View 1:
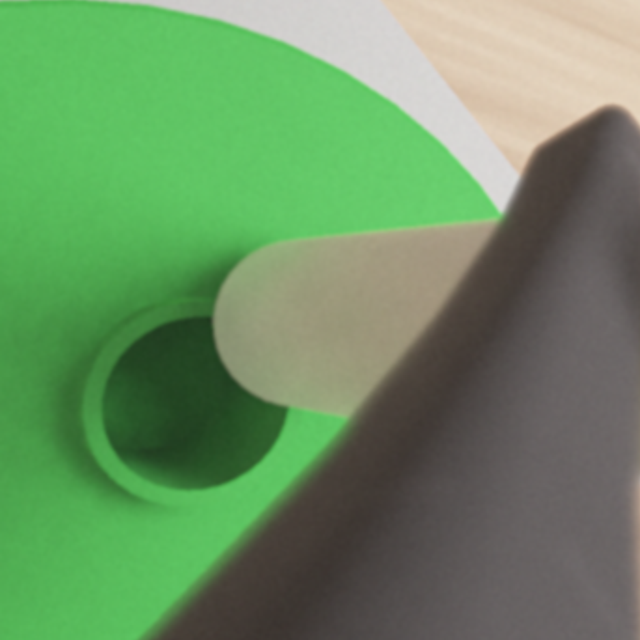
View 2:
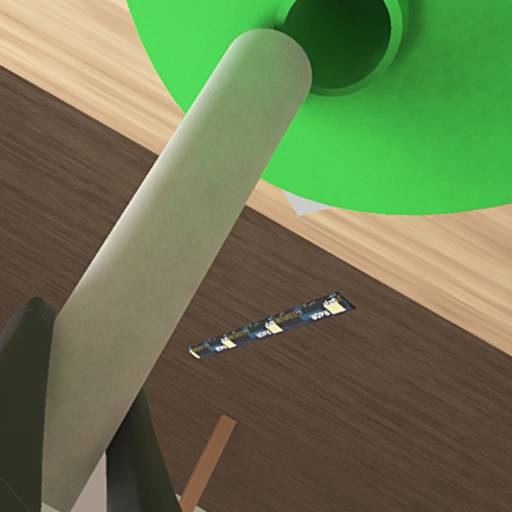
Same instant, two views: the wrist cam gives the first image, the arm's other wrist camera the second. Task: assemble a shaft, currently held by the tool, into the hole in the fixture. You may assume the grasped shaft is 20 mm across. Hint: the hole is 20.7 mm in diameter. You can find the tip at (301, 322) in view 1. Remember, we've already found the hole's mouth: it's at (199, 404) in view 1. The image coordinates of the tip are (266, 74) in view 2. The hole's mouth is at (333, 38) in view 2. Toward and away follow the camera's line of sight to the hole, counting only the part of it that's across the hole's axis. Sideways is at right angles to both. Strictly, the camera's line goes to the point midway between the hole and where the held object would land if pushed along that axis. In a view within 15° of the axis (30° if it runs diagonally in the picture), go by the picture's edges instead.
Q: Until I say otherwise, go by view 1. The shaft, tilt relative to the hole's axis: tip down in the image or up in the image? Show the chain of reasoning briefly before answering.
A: Tip at (301, 322)
30 mm back along its center line: (403, 327)
If it were straight, that would be at (398, 353)
The difference has a component of 26.0 px up in the image
At about 9.9 px/mm, that's 26.0 / 9.9 = 2.6 mm
Its back end leans asin(2.6 / 30) = 5° that way, so its tip points down in the image
Answer: down

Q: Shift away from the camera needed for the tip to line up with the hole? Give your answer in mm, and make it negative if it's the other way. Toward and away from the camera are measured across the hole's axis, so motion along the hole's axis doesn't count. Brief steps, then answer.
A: View 1: tip at (301, 322), hole at (199, 404)
View 2: tip at (266, 74), hole at (333, 38)
Let g be the gap along the axis, d the offset away from view 1's camera, and s the offset downward in view 1
s ≈ -13.4 mm
In view 1 it looks 4.1 mm out along the axis: 0.29 g + 0.95 d + 0.14 s = 4.1
In view 2 it looks 10.8 mm out along the axis: 0.54 g - 0.21 d - 0.82 s = 10.8
Solving: g = 1.9 mm, d = 5.7 mm
Answer: -5.7
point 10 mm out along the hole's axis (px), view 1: (223, 418)
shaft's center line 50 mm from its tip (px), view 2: (158, 254)
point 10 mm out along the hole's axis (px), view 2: (315, 69)
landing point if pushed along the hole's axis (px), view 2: (269, 69)
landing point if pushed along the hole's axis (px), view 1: (296, 321)
